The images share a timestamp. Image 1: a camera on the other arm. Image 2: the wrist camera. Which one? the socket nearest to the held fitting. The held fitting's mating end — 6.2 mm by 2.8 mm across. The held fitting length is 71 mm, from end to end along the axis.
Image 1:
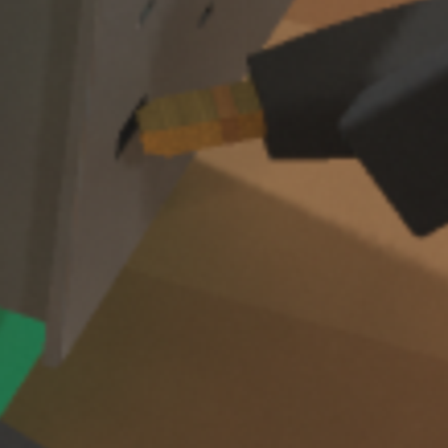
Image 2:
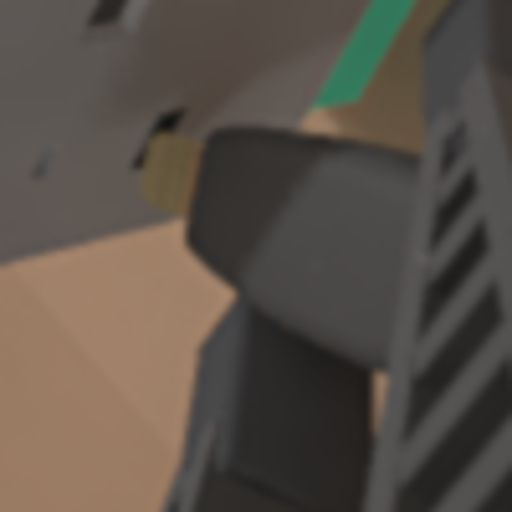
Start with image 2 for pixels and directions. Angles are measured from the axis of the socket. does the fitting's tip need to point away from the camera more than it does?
no
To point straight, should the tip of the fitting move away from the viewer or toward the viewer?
toward
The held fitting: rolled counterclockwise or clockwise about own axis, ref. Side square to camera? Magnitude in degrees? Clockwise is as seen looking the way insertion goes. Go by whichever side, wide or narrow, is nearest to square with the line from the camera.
Unclear from this view: probably between 0° and 34° counterclockwise. A closer look or another angle would help.
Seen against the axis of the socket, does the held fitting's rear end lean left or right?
Right
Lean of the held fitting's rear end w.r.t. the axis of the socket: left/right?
Right
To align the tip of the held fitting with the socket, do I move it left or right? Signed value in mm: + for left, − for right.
-2
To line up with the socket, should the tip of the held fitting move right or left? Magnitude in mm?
2 mm right
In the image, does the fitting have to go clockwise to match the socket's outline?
No.
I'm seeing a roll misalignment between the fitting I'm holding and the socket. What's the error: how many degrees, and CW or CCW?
9° CW
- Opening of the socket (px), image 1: (131, 126)
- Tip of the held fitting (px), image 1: (140, 131)
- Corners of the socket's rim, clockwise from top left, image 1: (147, 91), (143, 120), (115, 161), (118, 133)
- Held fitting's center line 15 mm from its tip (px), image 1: (301, 99)
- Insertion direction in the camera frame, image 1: [-0.89, -0.36, 0.28]
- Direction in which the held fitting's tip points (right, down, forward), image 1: [-0.98, 0.18, 0.12]
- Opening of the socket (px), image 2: (158, 139)
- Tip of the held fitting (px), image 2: (153, 164)
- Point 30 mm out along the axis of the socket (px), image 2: (377, 374)
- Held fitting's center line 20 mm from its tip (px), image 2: (288, 217)
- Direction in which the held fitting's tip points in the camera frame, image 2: [-0.67, -0.19, 0.71]
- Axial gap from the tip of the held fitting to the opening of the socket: 1 mm
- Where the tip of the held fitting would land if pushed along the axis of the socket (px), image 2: (143, 153)
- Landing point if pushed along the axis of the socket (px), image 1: (126, 127)
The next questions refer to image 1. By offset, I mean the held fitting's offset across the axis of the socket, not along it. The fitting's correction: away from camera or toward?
Away from the camera.
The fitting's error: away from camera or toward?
Toward the camera.
